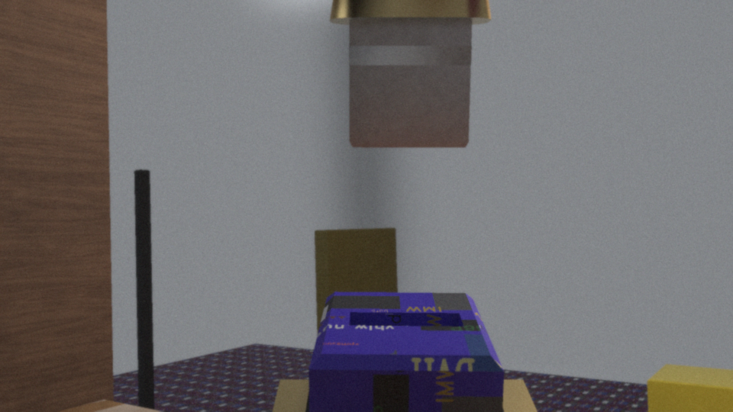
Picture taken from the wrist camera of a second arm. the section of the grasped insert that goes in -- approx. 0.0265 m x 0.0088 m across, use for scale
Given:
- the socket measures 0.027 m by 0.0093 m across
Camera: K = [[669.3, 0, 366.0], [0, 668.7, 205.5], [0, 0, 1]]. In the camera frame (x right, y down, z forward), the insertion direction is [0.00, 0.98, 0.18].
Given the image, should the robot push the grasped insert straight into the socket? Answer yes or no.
Yes. It's lined up and straight, so guide it straight in.
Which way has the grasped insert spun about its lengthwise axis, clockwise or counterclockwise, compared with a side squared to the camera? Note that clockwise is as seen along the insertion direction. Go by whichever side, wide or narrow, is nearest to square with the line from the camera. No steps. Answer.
Counterclockwise
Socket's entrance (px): (405, 319)
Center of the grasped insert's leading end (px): (408, 146)
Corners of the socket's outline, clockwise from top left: (350, 312), (459, 313), (463, 326), (348, 325)
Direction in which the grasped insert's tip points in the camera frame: [0.00, 0.98, 0.17]
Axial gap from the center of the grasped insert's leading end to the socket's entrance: 41.7 mm
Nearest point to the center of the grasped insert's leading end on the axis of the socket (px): (407, 146)
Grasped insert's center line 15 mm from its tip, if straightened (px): (408, 79)
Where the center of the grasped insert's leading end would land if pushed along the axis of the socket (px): (405, 319)
